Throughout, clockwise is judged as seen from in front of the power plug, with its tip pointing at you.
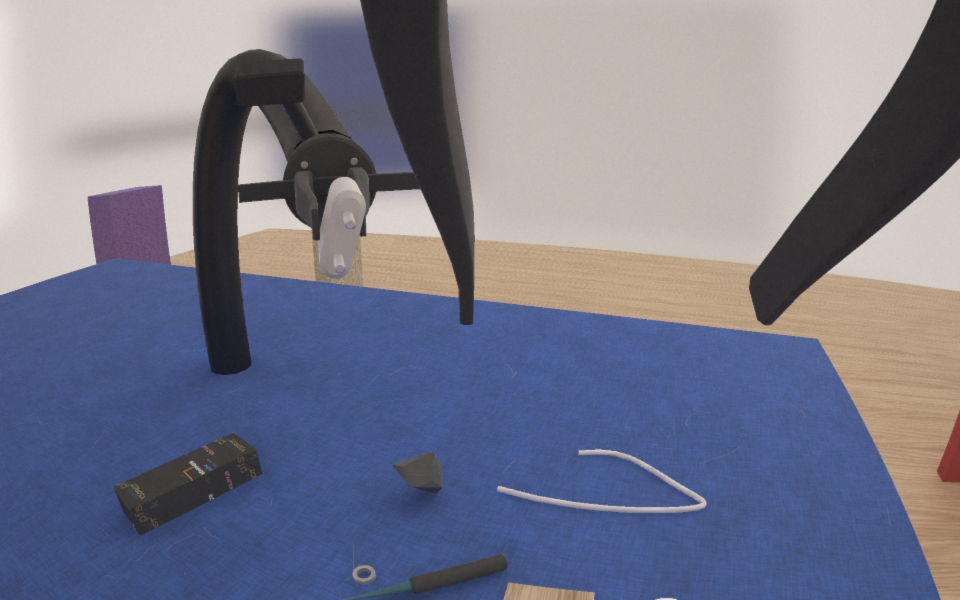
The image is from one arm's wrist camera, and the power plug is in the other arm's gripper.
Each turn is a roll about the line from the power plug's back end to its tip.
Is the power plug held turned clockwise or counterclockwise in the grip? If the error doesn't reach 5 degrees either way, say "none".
clockwise
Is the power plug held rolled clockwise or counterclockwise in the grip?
clockwise
